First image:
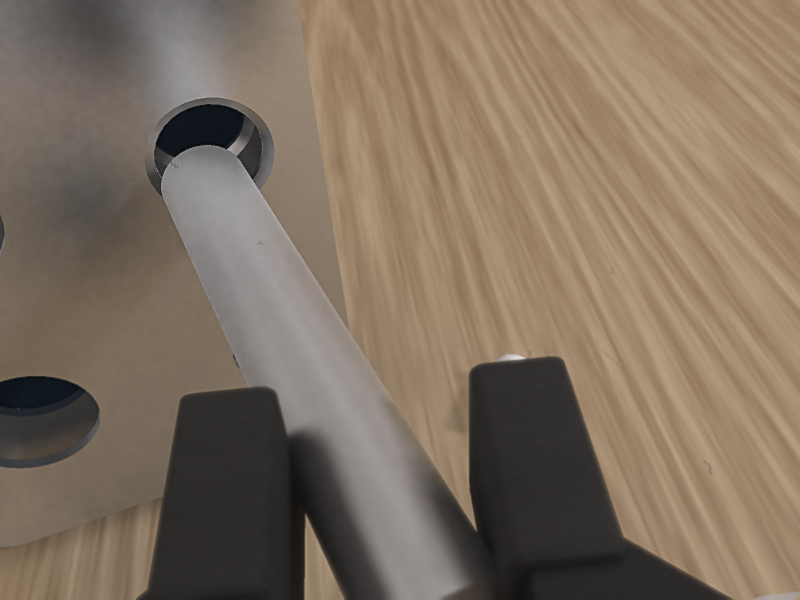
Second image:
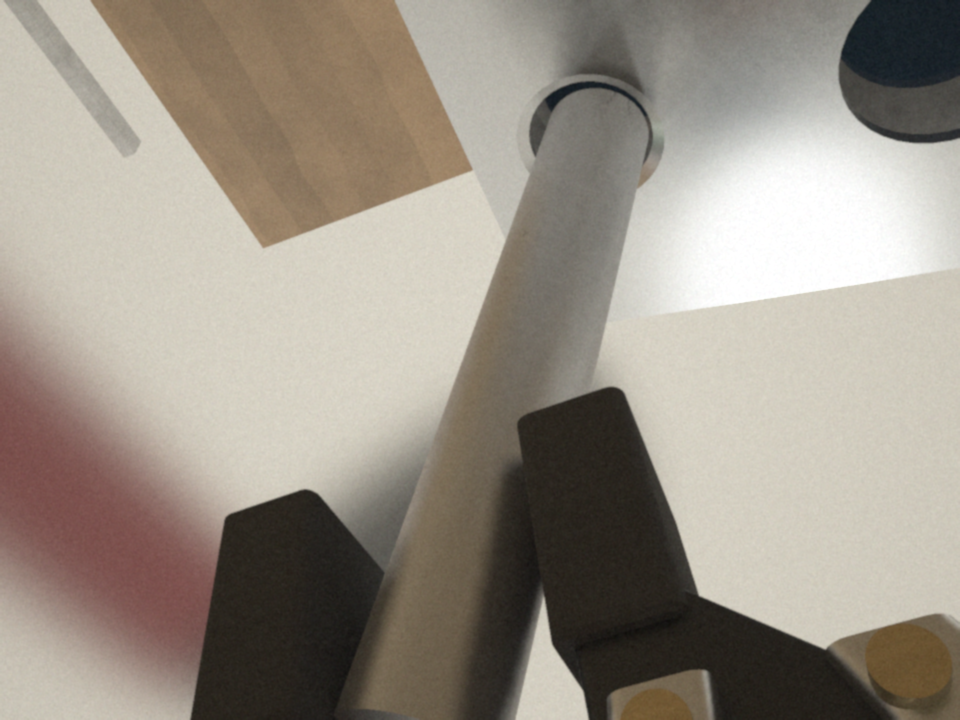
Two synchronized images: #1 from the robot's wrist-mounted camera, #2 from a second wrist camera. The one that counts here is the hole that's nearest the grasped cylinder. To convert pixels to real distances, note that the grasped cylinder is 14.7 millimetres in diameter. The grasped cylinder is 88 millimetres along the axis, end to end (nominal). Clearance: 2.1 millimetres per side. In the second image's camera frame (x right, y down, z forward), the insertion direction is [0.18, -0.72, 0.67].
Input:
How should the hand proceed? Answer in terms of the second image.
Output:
Tilt the grasped cylinder's rear end 4° right and 2° closer to the camera, pivoting on its tip. Shift the grasped cylinder 3.6 mm farther from the camera. Then guide it straight in.

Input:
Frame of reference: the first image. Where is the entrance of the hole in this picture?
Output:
[211, 158]

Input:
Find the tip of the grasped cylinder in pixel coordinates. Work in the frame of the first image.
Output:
[204, 184]

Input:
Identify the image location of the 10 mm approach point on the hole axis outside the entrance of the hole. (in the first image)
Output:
[222, 187]

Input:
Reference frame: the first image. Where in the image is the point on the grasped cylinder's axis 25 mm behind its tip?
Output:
[247, 263]

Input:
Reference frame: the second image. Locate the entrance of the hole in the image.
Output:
[589, 142]

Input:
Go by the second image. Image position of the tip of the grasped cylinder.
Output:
[597, 133]

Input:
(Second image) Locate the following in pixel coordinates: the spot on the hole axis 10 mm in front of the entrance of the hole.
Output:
[582, 180]

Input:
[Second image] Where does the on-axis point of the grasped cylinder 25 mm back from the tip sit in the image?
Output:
[564, 244]

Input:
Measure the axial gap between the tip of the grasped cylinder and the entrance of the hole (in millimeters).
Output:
3.0

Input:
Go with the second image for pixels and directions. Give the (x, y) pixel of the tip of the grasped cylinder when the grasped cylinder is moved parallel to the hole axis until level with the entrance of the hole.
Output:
[599, 122]

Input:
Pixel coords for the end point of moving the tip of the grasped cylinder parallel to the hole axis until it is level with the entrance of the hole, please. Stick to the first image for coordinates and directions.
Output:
[201, 175]
